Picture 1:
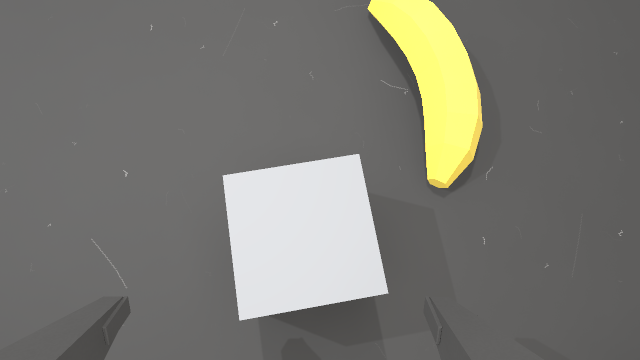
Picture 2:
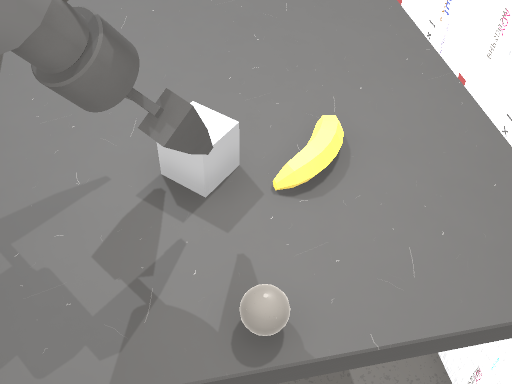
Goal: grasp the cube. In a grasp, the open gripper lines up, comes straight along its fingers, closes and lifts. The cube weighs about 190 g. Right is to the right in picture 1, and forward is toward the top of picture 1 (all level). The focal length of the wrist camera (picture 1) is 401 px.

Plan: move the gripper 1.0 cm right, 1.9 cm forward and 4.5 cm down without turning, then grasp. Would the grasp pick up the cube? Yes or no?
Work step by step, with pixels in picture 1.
Open fingertips: (198, 257) and (415, 258)
Their height above the table: 3.1 cm
Way in: clear.
The fingers overlap it by 3.7 cm from their tips.
Width at the pads: 6.1 cm
Once gripped, the pads press on it about 10° from head-on.
Weight: about 190 g
Center of mass: (303, 240)
The pads can hold that.
Answer: Yes

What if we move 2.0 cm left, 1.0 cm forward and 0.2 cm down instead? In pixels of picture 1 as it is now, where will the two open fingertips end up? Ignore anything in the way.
(78, 274) and (366, 274)

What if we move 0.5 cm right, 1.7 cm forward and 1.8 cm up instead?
(127, 248) and (449, 249)

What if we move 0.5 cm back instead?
(128, 317) and (424, 317)

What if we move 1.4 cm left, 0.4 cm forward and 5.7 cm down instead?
(153, 290) and (364, 290)

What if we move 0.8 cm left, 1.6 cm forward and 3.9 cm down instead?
(153, 263) and (381, 263)

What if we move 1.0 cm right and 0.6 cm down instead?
(164, 303) and (446, 303)
